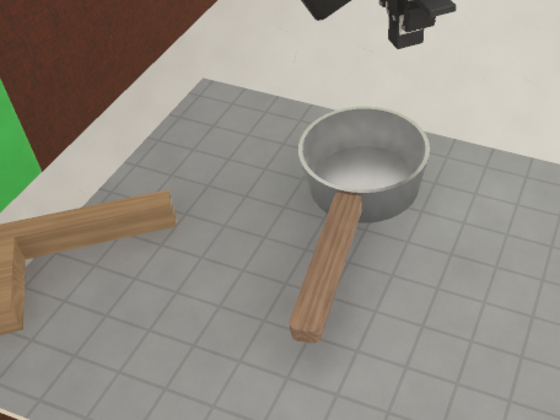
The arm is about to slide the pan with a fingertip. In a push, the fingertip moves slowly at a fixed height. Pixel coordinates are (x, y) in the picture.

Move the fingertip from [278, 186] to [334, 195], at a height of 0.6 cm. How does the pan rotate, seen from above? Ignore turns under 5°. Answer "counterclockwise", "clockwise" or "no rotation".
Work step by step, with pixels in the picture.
In the picture, it goes mostly right.
The center of mass is at [361, 179]. Projected to the push's height, it's at [361, 188].
The push's line passes below the center of mass.
Pushing right, below the center of mass, turns it counterclockwise.
Answer: counterclockwise
